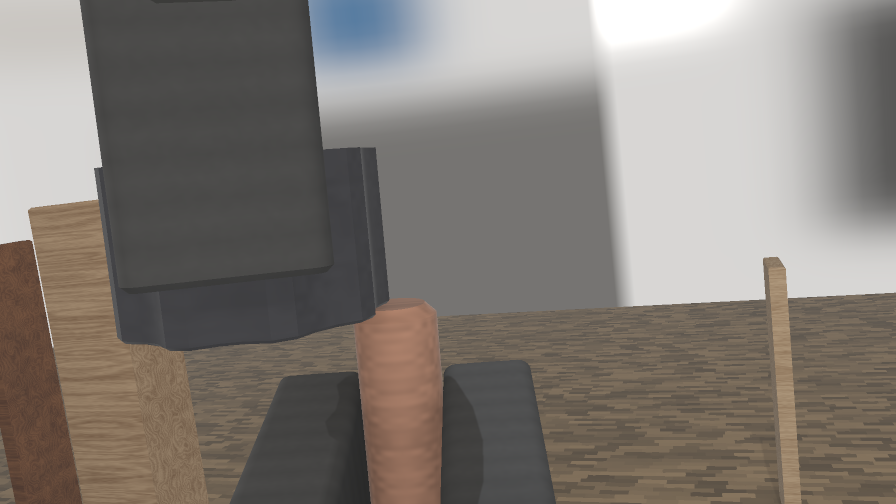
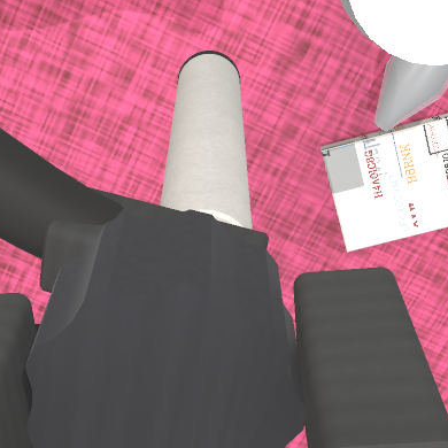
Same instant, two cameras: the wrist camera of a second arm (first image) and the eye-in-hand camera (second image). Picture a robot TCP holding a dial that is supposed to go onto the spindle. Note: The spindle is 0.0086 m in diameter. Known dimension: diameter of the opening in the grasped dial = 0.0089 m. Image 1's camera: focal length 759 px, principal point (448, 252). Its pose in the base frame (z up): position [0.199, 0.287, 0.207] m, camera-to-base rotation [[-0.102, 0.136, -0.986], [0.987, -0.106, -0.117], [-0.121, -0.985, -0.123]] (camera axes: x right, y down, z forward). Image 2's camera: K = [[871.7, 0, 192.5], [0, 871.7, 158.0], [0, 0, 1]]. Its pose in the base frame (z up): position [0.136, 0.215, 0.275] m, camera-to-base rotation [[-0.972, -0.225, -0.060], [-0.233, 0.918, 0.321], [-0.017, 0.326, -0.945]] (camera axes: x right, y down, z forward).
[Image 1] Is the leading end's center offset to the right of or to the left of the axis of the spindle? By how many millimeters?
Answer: Left, 13.3 mm
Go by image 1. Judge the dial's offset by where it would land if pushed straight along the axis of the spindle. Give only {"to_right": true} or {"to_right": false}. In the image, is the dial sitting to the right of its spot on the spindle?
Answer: {"to_right": false}
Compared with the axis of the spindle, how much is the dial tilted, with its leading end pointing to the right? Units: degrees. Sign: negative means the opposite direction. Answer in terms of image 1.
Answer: 0
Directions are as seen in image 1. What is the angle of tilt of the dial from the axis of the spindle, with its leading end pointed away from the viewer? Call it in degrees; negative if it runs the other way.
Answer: 0
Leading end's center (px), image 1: (259, 316)
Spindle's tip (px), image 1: (394, 304)
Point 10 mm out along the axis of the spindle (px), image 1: (385, 207)
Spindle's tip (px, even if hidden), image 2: (199, 416)
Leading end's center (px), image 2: (171, 316)
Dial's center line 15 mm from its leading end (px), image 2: (163, 406)
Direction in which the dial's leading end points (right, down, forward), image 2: [0.03, -0.36, 0.93]
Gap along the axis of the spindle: 0.7 mm
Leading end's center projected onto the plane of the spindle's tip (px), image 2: (171, 313)
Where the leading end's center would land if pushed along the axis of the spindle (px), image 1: (259, 323)
